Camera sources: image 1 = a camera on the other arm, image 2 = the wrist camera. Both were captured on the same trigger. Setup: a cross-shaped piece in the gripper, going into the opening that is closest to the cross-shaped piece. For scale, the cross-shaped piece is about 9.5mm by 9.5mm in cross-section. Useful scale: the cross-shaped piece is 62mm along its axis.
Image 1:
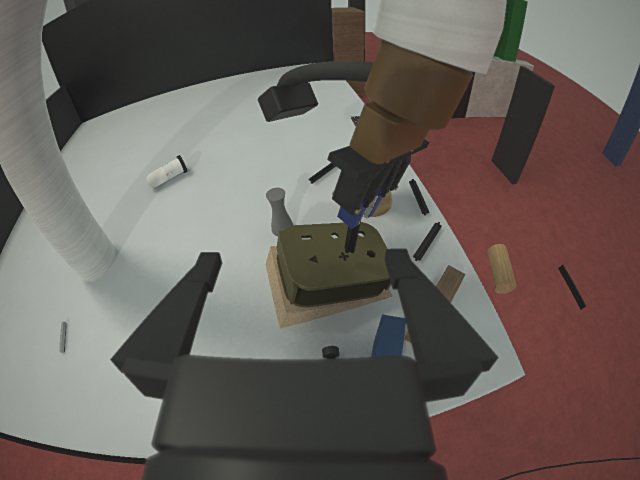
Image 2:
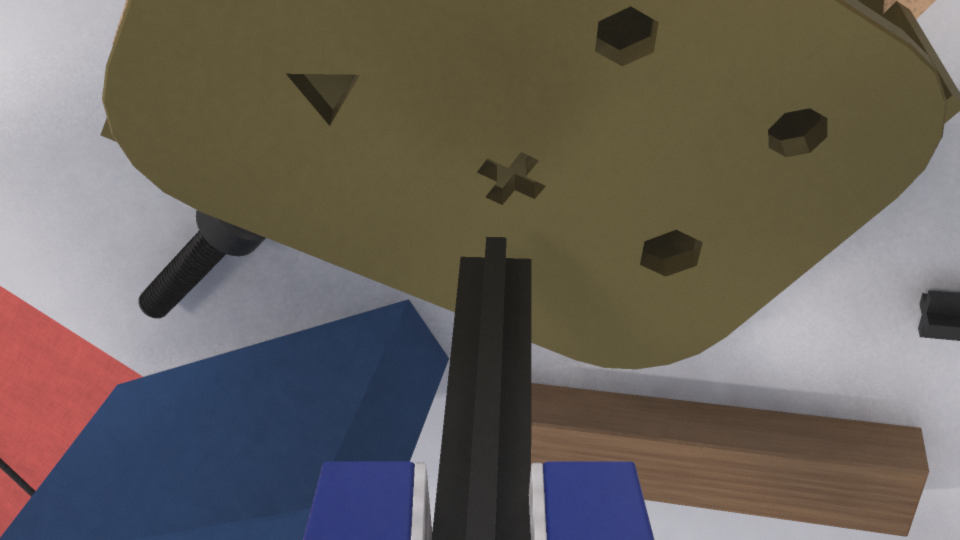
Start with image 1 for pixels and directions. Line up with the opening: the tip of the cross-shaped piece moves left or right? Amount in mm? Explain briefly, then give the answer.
Tip at (349, 250), opening at (343, 256)
Gap along the axis ≈ 13.8 mm
Pushed straight in, it lands at (345, 260)
Its miss has a component of 2.6 px right
Scale that way ≈ 1.09 px/mm
Offset = 2.6 / 1.09 = 2.4 mm
Answer: 2.4 mm left
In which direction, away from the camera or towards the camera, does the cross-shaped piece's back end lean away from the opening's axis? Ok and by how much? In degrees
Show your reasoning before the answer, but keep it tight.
Tip at (349, 250)
20 mm back along its center line: (352, 233)
If it were straight, that would be at (355, 234)
The difference has a component of 0.4 px away from the camera
At about 0.8 px/mm, that's 0.4 / 0.8 = 0.5 mm
Its back end leans asin(0.5 / 20) = 1° that way, so its tip points towards the camera
Answer: 1° away
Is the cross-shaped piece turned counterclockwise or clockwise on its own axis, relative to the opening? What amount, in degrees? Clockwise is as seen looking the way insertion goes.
30° counterclockwise
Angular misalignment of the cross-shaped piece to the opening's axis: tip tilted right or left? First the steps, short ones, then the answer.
Tip at (349, 250)
20 mm back along its center line: (352, 233)
If it were straight, that would be at (355, 234)
The difference has a component of 3.4 px left
At about 1.2 px/mm, that's 3.4 / 1.2 = 2.8 mm
Its back end leans asin(2.8 / 20) = 8° that way, so its tip points right
Answer: right
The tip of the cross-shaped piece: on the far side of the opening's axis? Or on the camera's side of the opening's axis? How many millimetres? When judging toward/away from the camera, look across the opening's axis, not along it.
3.4 mm to the camera's side
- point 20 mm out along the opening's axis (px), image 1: (349, 241)
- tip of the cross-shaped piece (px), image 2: (495, 265)
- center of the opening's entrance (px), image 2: (511, 179)
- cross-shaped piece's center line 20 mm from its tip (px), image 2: (490, 369)
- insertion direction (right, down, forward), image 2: [0.01, -0.72, 0.70]
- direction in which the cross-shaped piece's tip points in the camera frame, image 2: [0.05, -0.61, 0.79]
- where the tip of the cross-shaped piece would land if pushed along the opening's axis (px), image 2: (495, 197)
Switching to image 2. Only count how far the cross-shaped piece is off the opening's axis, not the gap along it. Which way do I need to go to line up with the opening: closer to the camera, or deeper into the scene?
Closer to the camera.
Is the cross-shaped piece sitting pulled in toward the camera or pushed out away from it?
Pushed out away from the camera, 3.5 mm.
